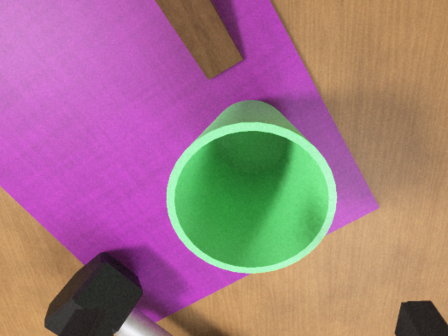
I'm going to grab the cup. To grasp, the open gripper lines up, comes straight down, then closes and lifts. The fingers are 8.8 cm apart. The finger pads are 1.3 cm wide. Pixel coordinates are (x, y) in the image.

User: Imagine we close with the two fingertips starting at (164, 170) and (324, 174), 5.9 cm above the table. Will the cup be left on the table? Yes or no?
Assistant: No
